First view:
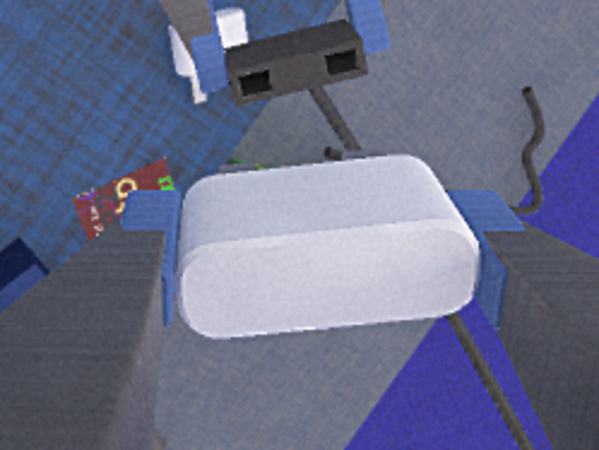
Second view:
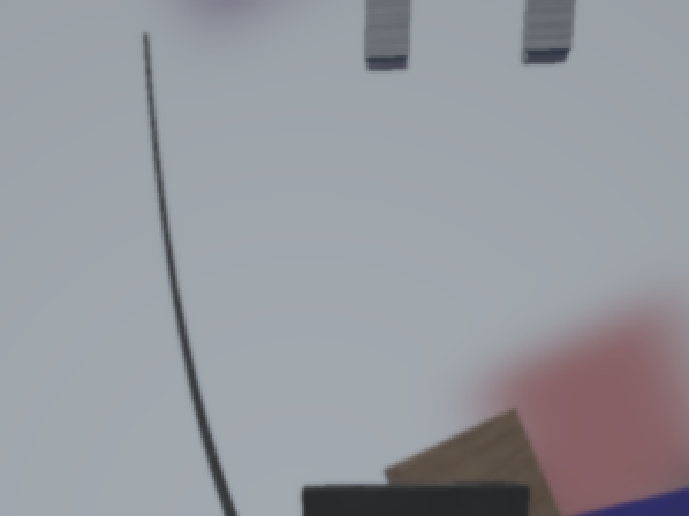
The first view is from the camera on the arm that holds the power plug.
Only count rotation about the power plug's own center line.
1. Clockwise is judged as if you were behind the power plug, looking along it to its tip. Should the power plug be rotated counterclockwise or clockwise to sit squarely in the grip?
Clockwise
